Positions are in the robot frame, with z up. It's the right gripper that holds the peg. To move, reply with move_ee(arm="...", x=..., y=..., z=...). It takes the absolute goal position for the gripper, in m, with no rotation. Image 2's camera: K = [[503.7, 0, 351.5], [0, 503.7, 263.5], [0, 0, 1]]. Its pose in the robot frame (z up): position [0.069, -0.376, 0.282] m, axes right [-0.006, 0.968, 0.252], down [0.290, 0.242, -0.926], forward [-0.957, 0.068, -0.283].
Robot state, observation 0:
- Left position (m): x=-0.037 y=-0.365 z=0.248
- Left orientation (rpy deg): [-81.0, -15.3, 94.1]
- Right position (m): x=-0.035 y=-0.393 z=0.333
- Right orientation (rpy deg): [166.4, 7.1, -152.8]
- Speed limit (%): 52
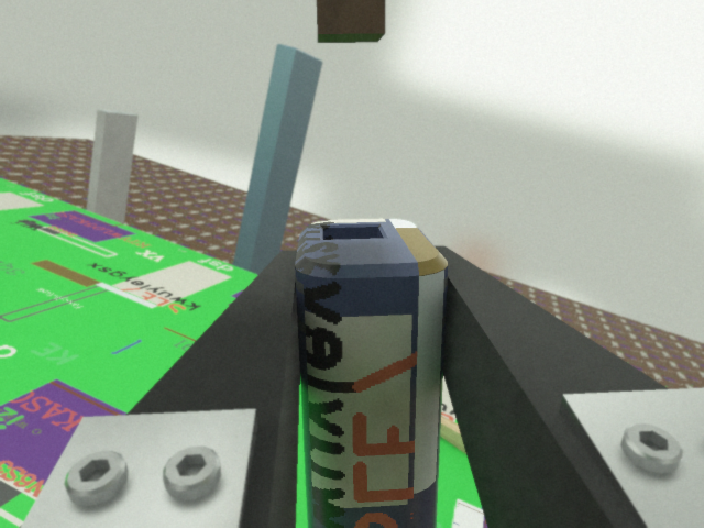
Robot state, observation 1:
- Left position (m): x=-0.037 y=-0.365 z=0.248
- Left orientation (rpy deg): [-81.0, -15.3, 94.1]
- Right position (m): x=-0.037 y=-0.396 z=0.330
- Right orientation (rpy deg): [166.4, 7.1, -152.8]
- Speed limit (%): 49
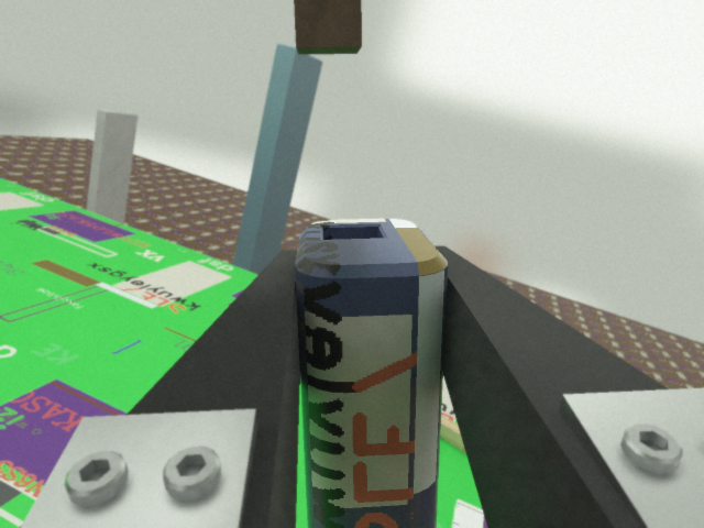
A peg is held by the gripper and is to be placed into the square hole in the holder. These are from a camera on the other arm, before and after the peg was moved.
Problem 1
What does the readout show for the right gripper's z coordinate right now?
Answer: 0.330
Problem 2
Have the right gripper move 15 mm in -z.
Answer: move_ee(arm="right", x=-0.037, y=-0.396, z=0.315)
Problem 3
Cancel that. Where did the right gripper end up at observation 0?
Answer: x=-0.035 y=-0.393 z=0.333
